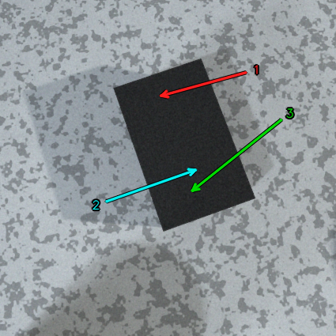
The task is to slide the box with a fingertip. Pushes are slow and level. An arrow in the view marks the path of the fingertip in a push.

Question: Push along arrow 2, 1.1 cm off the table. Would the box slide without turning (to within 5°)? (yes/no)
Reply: no
